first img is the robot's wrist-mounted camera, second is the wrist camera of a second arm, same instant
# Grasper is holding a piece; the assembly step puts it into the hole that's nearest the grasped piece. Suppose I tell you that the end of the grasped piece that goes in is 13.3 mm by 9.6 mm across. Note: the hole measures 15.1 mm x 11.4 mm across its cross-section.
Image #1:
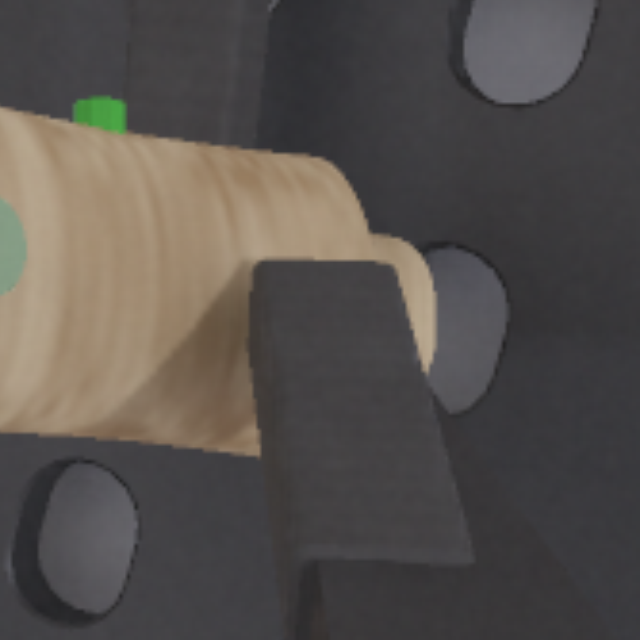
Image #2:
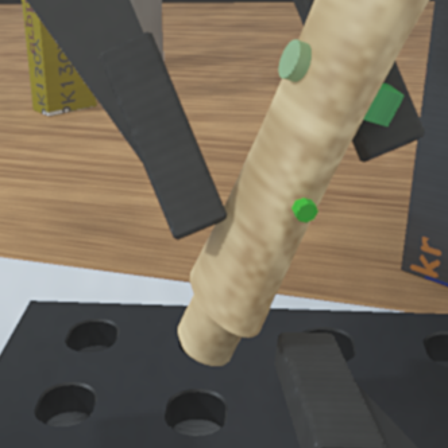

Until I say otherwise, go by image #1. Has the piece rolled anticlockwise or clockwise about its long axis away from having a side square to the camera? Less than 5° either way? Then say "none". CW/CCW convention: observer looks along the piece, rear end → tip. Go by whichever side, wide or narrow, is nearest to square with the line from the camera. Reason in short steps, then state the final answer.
Across its tip, its midline runs from (383, 242) to (386, 396)
Square to the camera, that would run from (394, 242) to (375, 396)
So it's rolled about 10° anticlockwise
Final answer: Anticlockwise
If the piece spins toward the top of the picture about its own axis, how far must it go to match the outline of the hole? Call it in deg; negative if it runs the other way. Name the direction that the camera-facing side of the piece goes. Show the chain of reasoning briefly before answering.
Across its tip, its midline runs from (383, 242) to (386, 396)
Matched to the hole, that would run from (405, 244) to (365, 393)
So it's rolled about 19° toward the top of the picture
Final answer: -19
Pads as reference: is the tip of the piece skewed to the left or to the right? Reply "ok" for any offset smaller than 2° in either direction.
Right
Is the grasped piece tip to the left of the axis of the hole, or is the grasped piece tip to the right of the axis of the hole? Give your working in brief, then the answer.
Tip at (385, 319), hole at (434, 332)
Gap along the axis ≈ 16.2 mm
Pushed straight in, it lands at (422, 315)
Its miss has a component of 11.8 px to the left
Scale that way ≈ 11.55 px/mm
Offset = 11.8 / 11.55 = 1.0 mm
Final answer: Left
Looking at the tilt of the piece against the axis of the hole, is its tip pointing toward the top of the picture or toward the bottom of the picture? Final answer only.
Down
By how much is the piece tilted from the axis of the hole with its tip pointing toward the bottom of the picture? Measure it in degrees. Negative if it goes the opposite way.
+5
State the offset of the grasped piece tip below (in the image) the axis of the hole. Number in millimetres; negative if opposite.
-1.4
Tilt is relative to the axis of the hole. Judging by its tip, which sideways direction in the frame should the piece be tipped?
Left
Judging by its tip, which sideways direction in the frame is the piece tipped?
Right
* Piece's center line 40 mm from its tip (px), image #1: (52, 275)
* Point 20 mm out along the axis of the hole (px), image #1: (388, 338)
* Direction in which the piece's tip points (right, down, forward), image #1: [0.69, 0.12, 0.71]
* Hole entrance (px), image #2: (196, 411)
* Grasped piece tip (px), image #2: (202, 345)
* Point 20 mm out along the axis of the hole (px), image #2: (195, 324)
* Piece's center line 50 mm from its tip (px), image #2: (321, 97)
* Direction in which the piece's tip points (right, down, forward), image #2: [-0.31, 0.82, 0.49]
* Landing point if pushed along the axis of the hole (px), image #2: (202, 414)
